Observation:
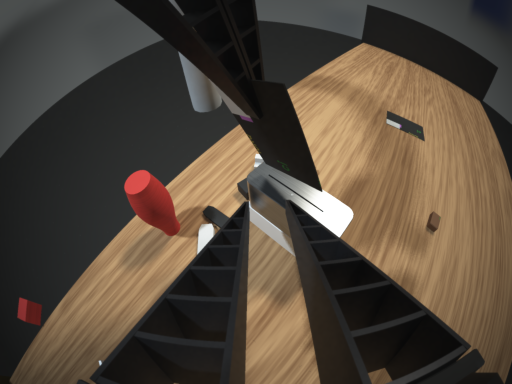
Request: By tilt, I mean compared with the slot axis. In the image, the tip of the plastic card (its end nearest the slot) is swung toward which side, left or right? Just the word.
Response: right
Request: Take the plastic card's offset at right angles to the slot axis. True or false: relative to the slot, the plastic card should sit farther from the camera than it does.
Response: False
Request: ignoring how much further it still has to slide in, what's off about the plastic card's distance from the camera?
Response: it's too far
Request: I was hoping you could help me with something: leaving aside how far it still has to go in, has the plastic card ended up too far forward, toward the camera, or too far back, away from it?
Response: back
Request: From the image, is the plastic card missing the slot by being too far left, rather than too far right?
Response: Yes
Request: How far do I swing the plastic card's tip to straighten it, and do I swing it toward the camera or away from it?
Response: 10°, toward the camera
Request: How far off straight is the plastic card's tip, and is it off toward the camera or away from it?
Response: 10°, away from the camera
